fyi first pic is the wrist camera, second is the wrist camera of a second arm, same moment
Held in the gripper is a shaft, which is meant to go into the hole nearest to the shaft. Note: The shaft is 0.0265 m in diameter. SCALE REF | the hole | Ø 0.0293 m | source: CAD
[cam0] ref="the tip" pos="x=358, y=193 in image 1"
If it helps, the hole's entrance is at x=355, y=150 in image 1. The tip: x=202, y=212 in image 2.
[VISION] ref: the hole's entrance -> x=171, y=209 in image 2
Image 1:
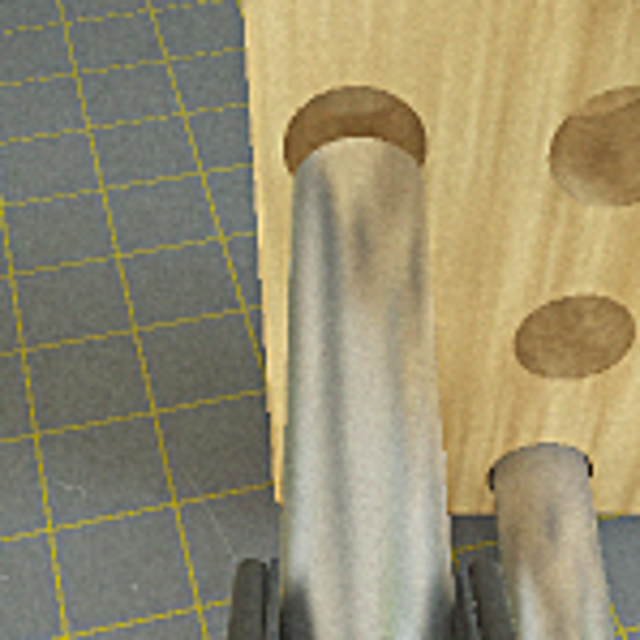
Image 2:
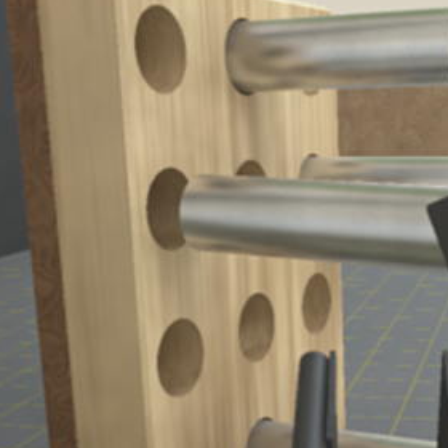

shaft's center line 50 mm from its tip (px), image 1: x=362, y=390
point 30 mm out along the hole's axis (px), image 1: x=356, y=251
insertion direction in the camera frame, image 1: [0.00, -0.82, 0.57]
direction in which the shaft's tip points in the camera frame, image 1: [0.00, -0.84, 0.54]
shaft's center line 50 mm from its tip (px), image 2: x=331, y=221
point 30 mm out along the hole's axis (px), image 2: x=244, y=211
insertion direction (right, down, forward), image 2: [-0.91, -0.08, 0.42]
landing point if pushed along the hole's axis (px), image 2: x=172, y=212
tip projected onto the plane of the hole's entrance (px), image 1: x=357, y=153
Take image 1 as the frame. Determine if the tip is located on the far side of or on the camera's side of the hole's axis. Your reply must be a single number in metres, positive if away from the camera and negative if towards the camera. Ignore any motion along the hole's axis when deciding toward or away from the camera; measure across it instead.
0.001
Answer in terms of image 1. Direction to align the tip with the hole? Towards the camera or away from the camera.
towards
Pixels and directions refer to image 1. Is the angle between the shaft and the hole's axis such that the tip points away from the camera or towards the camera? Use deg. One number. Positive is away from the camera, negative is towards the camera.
-2
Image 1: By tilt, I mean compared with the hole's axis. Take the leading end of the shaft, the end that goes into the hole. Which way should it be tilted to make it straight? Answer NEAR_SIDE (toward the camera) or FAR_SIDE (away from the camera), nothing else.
FAR_SIDE
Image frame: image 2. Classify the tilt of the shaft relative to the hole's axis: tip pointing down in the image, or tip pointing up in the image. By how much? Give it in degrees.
up, 2°
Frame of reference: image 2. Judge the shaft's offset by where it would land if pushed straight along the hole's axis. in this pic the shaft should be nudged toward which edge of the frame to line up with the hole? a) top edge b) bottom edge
a
